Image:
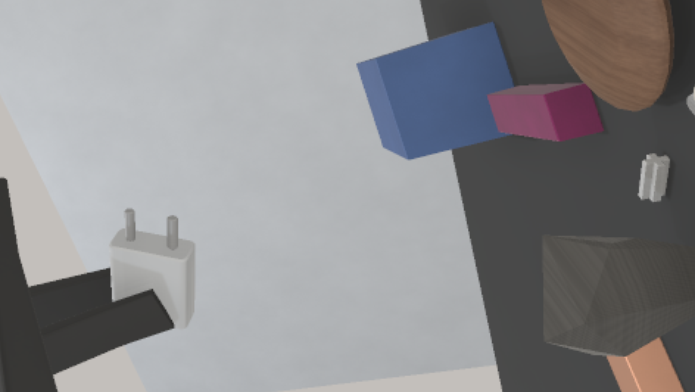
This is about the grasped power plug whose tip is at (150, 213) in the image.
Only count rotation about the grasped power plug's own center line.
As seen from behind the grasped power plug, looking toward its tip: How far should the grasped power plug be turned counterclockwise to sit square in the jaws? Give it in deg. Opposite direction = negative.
-17
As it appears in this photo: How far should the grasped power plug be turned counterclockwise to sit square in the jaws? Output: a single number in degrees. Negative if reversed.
17
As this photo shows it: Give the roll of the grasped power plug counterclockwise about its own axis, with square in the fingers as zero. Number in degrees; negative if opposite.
-17
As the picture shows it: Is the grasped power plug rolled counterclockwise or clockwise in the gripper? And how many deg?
17 degrees clockwise
